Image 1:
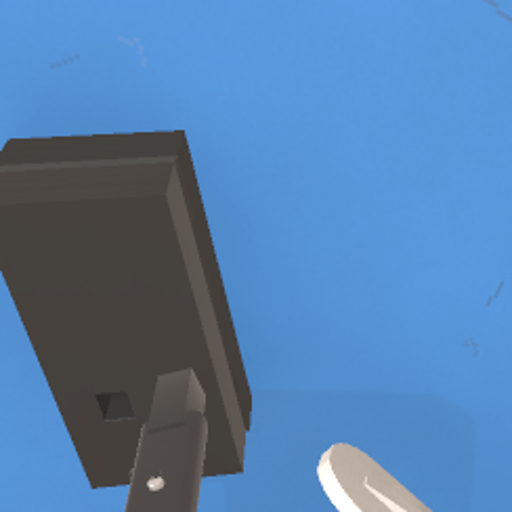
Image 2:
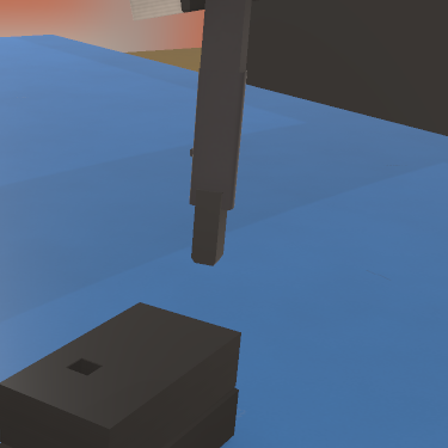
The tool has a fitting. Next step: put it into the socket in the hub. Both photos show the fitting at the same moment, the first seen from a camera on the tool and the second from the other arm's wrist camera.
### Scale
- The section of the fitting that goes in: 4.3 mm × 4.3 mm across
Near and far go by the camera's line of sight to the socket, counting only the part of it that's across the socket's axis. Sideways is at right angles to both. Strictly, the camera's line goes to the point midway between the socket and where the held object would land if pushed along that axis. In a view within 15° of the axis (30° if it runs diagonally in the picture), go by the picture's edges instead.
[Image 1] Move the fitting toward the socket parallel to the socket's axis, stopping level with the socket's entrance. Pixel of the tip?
[195, 309]
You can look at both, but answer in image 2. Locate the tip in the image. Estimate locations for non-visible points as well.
[206, 261]
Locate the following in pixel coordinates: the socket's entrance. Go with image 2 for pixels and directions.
[84, 366]
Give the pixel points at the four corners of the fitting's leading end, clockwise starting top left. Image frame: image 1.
[164, 374], [190, 368], [201, 389], [176, 395]
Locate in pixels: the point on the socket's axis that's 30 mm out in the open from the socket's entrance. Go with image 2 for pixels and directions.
[88, 208]
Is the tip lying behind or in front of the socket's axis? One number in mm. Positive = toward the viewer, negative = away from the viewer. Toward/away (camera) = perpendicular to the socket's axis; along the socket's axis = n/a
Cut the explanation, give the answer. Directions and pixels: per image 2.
-5
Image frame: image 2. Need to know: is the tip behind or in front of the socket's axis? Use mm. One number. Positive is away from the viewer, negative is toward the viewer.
+5
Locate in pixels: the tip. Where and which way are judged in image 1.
[183, 382]
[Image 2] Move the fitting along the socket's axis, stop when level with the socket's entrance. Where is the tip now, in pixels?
[198, 362]
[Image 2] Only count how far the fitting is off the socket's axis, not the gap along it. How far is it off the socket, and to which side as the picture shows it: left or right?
21 mm to the right
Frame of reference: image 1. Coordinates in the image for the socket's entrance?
[115, 406]
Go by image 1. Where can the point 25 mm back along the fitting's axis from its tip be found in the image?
[162, 500]
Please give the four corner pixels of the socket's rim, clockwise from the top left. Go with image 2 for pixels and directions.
[66, 367], [81, 358], [102, 365], [87, 375]
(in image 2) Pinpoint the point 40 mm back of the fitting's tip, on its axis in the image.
[226, 22]
